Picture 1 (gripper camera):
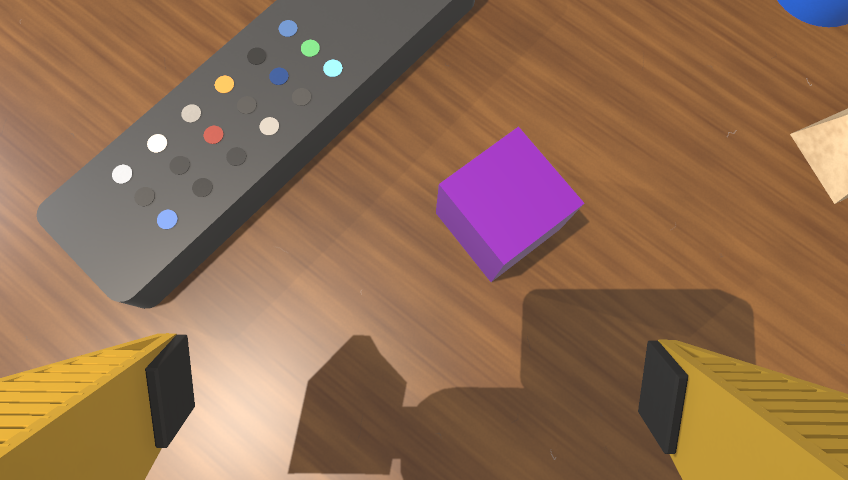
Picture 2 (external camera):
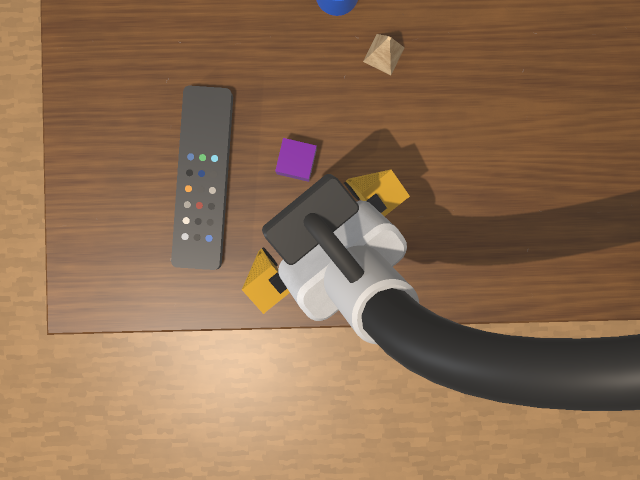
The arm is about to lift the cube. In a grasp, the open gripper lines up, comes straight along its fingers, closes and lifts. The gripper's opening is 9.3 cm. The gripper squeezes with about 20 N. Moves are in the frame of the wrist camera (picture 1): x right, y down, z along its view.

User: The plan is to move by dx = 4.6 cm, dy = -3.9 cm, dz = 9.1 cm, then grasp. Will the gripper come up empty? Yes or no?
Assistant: No
